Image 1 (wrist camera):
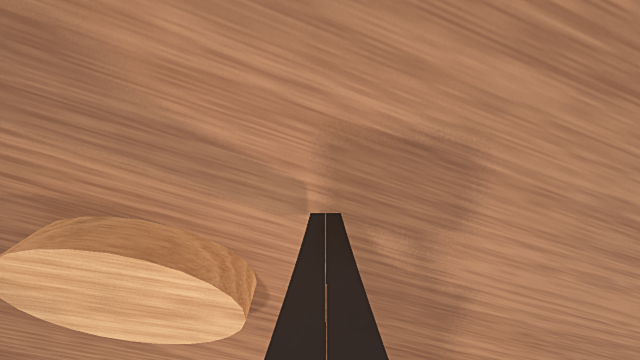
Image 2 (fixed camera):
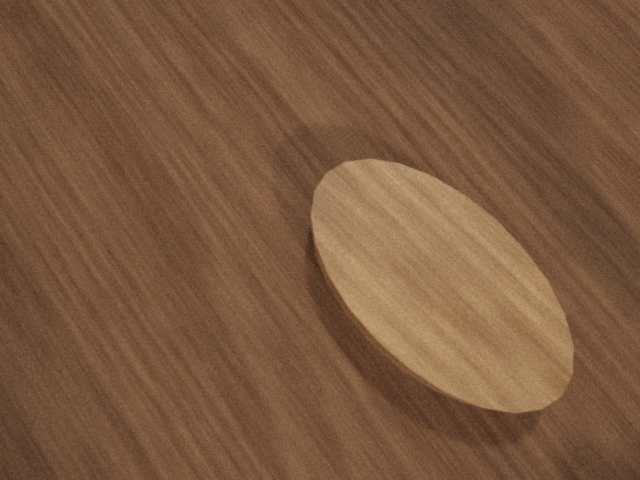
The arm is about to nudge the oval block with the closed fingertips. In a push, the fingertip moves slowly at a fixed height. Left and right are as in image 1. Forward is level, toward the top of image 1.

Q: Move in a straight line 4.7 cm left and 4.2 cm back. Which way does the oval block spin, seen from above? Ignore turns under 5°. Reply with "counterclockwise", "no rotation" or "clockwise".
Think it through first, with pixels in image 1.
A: The push goes from (325, 228) to (220, 298).
In image 1, it goes mostly left.
The center of mass is at (136, 283).
The push's line passes below the center of mass.
Pushing left, below the center of mass, turns it clockwise.
Answer: clockwise

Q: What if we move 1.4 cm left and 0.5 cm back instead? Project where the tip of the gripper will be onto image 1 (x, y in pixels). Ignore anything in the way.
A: (287, 238)

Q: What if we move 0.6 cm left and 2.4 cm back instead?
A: (310, 272)
